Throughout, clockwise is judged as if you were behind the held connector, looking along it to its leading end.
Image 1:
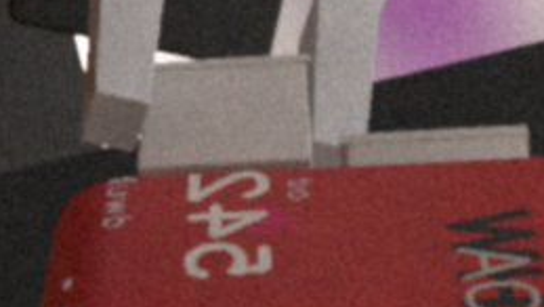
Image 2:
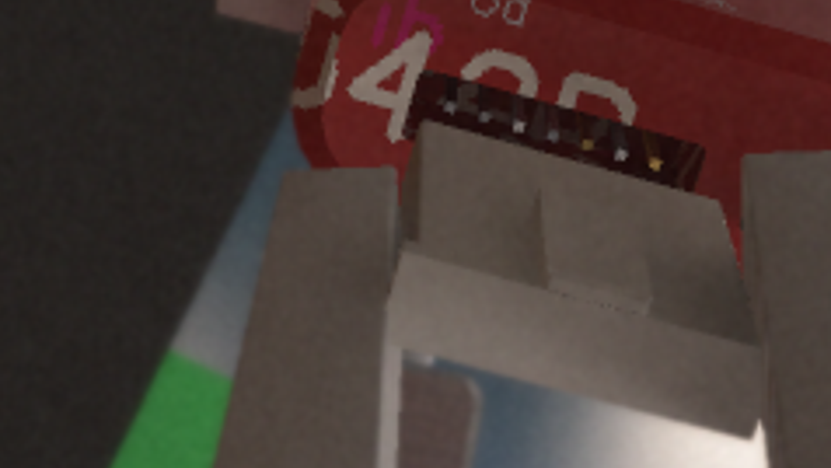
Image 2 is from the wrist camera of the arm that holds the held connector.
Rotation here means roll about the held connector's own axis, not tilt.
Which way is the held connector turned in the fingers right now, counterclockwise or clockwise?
clockwise
